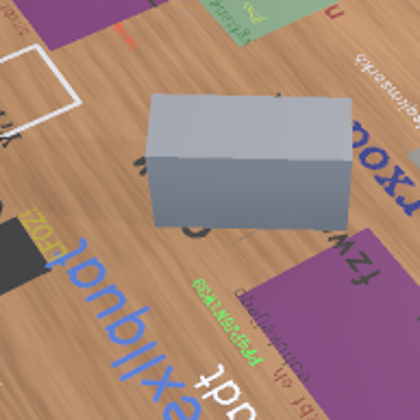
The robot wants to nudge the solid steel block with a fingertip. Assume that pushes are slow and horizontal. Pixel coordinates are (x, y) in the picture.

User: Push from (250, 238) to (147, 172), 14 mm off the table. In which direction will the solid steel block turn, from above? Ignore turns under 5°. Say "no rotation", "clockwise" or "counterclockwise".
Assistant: clockwise

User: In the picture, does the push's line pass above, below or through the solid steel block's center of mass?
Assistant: Below it

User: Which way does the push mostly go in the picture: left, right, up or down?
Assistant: left
